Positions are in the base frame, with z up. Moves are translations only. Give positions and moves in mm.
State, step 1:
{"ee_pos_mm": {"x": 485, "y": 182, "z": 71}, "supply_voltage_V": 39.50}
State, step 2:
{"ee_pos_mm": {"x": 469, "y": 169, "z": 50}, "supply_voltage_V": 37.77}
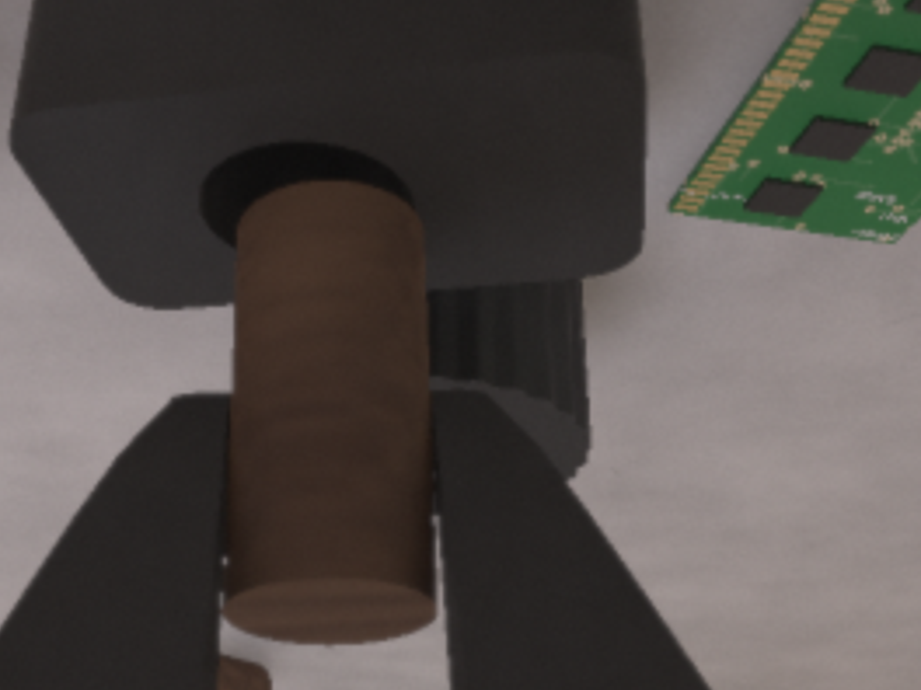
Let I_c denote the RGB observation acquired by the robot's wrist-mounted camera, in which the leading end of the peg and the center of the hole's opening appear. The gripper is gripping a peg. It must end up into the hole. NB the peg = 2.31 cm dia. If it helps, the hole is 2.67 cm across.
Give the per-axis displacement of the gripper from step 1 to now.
{"x": -16, "y": -13, "z": -21}
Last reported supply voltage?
37.77 V
